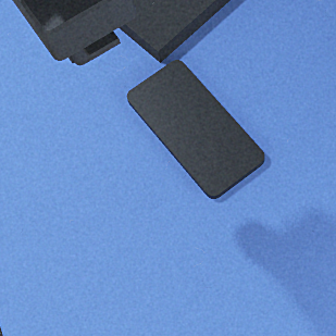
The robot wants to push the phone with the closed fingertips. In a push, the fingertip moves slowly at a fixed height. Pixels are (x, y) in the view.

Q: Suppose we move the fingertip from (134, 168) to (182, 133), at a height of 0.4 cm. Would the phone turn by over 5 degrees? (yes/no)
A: no
